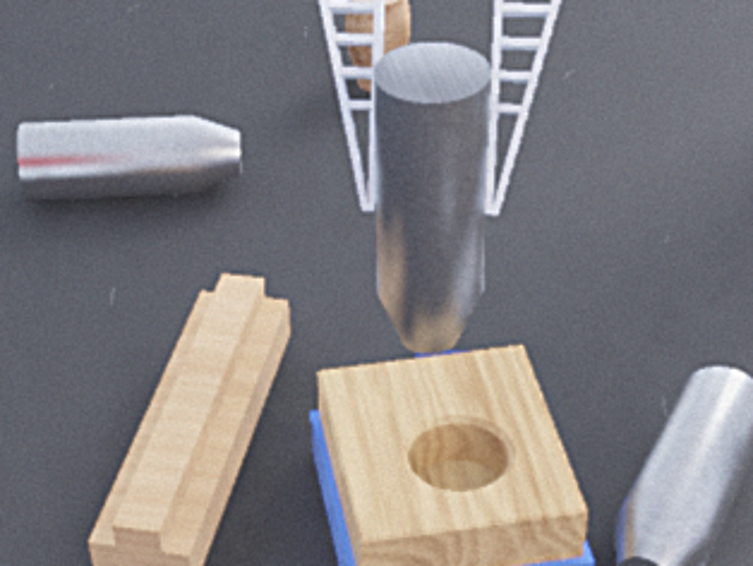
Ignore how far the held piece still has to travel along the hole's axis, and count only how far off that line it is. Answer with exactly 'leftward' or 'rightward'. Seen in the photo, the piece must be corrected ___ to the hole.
rightward
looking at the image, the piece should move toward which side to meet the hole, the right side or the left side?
the right side
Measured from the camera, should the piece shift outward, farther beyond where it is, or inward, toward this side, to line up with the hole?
Inward
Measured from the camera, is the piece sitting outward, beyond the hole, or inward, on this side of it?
Outward
